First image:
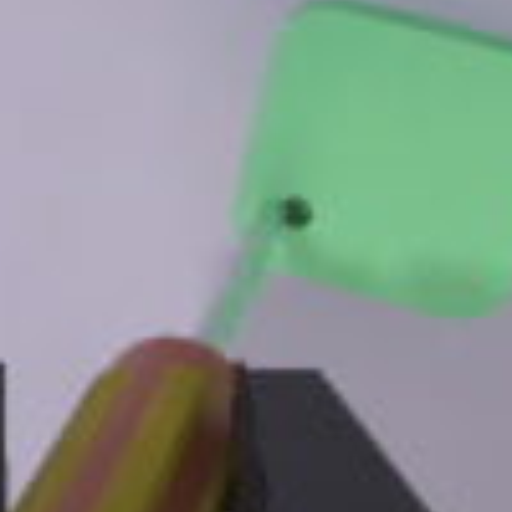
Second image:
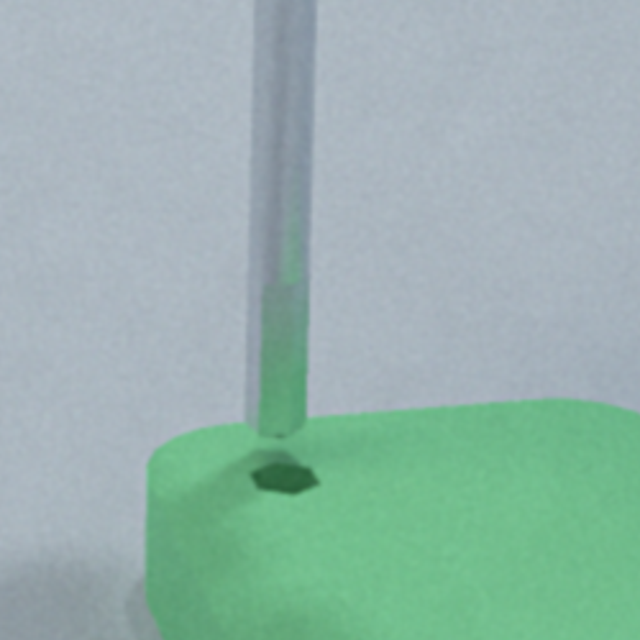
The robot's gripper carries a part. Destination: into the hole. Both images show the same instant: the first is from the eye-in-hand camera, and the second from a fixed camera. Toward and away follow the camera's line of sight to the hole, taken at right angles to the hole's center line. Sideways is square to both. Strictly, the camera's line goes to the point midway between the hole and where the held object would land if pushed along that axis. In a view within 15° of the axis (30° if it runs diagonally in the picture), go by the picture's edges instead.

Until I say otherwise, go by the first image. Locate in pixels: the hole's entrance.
(296, 212)
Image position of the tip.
(272, 211)
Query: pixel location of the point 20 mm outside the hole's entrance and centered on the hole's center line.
(272, 266)
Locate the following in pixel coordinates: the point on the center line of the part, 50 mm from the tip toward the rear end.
(195, 367)
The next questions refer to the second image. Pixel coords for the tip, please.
(275, 426)
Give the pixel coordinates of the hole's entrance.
(284, 478)
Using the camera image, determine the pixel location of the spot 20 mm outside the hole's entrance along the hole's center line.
(292, 163)
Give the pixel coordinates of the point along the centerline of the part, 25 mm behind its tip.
(285, 33)
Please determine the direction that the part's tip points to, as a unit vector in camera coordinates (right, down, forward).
[0.00, 0.97, 0.25]
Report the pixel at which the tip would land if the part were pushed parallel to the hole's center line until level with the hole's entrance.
(274, 458)
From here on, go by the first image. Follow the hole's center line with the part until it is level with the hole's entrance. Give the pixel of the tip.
(274, 206)
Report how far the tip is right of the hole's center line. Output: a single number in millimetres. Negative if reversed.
-2.7
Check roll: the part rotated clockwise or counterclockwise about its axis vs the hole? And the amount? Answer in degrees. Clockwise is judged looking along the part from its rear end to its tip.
Counterclockwise, 13°
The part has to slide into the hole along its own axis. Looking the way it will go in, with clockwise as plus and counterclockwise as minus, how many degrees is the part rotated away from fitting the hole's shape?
-13°
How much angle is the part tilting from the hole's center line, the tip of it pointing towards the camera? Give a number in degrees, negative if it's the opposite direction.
0
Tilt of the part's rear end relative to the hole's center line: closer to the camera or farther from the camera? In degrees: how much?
0°
